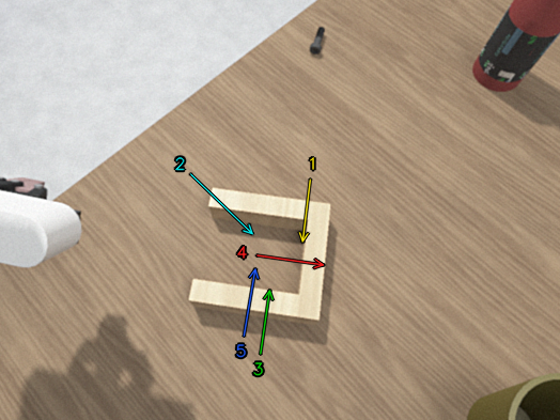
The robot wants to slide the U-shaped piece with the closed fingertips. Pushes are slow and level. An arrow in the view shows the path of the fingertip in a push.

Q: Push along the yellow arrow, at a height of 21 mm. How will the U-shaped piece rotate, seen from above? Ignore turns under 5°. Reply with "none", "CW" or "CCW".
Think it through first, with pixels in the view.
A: The push goes from (310, 179) to (302, 241).
In the view, it goes mostly down.
The center of mass is at (274, 256).
The push's line passes right of the center of mass.
Pushing down, right of the center of mass, turns it clockwise.
Answer: CW
